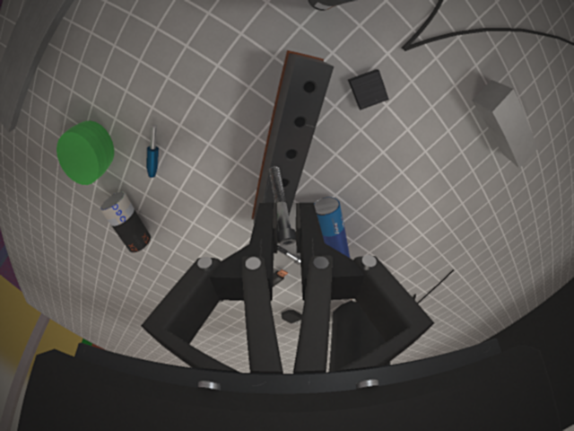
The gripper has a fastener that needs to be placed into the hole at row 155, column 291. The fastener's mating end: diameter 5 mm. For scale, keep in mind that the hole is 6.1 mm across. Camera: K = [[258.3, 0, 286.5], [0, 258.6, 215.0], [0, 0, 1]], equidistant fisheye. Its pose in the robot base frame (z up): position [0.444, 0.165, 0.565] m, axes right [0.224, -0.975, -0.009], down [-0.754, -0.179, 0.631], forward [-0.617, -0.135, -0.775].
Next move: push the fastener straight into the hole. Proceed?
Not yet. Swing the fastener's tail end 23 degrees toward the camera, pivoting on its tip. Shift the fastener 10.4 mm right and 9.0 mm away from the camera. Then guide it straight in.
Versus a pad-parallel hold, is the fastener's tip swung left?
yes
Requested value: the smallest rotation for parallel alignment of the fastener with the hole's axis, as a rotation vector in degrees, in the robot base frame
[-8, 21, 3]
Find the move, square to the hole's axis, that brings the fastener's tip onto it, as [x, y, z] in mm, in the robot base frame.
[-3.9, -13.0, -1.8]
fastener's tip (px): (274, 169)
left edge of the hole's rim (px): (286, 156)
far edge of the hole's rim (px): (292, 159)
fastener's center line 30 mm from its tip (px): (285, 228)
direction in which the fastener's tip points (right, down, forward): [-0.17, -0.89, 0.43]
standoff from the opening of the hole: 26.3 mm
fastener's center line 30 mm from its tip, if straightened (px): (281, 210)
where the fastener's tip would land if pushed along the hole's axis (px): (270, 145)
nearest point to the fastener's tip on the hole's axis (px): (299, 179)
